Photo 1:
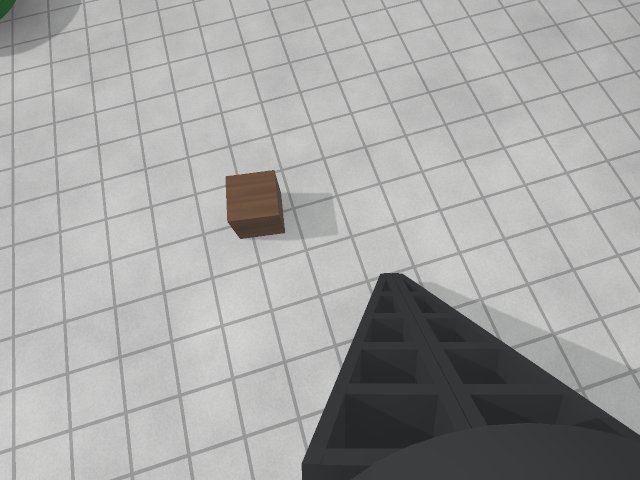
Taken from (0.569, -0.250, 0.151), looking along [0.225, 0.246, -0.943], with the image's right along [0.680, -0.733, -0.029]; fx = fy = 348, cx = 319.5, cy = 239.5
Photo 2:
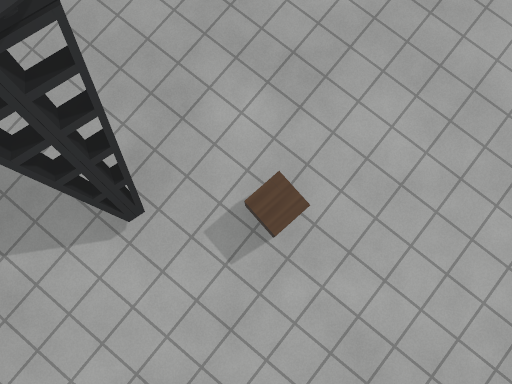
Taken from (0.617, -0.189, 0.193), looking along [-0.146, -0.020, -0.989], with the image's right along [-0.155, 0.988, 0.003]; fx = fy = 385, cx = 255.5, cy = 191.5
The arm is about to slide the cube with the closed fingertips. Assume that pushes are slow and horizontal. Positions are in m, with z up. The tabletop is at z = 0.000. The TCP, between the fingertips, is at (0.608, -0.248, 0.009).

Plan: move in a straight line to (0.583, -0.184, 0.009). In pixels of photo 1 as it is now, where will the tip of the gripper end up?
(240, 228)

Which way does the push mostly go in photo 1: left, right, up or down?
left

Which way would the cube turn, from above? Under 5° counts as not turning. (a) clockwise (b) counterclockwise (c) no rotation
a

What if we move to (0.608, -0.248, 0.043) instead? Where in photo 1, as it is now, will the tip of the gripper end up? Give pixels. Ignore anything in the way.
(407, 263)
